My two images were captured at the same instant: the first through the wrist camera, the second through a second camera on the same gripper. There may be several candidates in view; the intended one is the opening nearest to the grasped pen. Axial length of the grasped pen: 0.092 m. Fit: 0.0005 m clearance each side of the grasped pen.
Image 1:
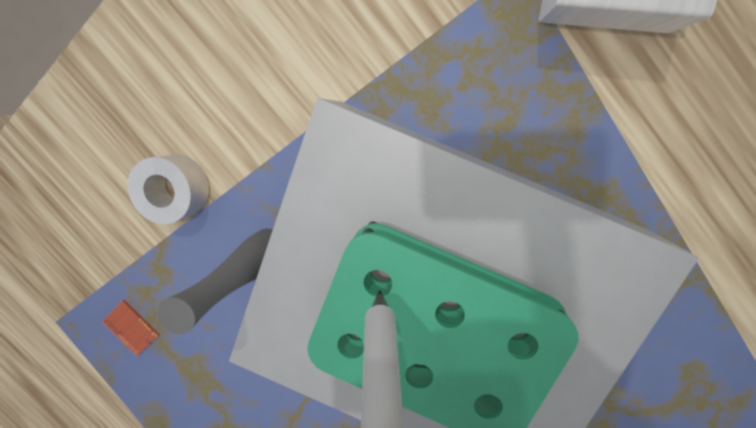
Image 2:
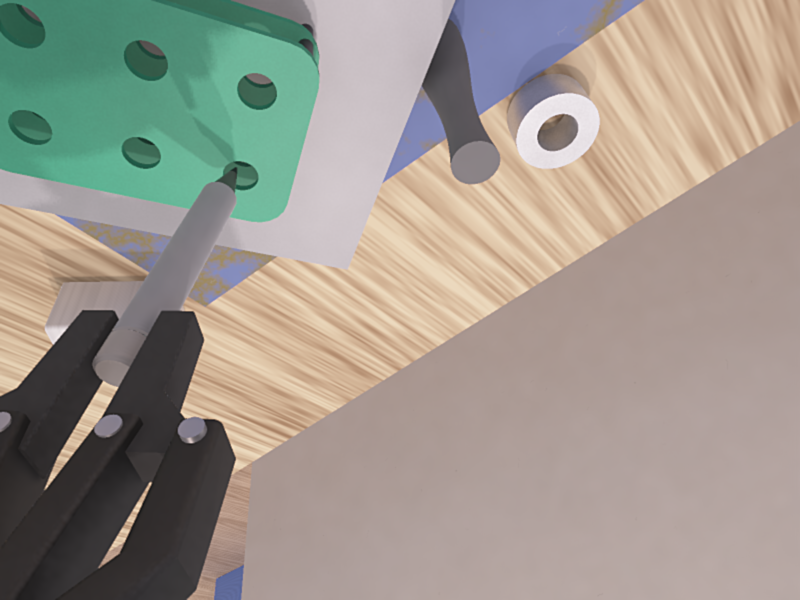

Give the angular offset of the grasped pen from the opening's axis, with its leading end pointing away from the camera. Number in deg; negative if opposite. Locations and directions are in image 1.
-3

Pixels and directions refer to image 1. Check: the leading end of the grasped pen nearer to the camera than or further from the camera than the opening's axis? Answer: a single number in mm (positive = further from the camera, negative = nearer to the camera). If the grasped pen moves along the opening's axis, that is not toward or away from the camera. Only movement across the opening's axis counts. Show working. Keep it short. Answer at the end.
Image 1: leading end at (379, 291), opening at (377, 283)
Image 2: leading end at (236, 168), opening at (240, 176)
Let g be the gap along the axis, d the offset away from image 1's camera, and s the offset to the right in image 1
s ≈ 1.8 mm
In image 1 it looks 2.6 mm out along the axis: 0.41 g + 0.91 d - 0.01 s = 2.6
In image 2 it looks -2.1 mm out along the axis: 0.57 g - 0.82 d = -2.1
Solving: g = 0.3 mm, d = 2.8 mm
So: 2.8

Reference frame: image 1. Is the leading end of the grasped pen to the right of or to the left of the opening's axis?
Right
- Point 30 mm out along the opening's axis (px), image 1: (363, 318)
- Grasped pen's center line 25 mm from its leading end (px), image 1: (380, 328)
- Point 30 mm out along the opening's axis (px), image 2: (232, 233)
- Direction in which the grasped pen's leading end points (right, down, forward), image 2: [0.06, -0.65, 0.76]
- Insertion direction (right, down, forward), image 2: [-0.10, -0.72, 0.68]
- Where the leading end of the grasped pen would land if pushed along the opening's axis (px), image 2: (236, 168)
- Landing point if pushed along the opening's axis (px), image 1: (379, 291)
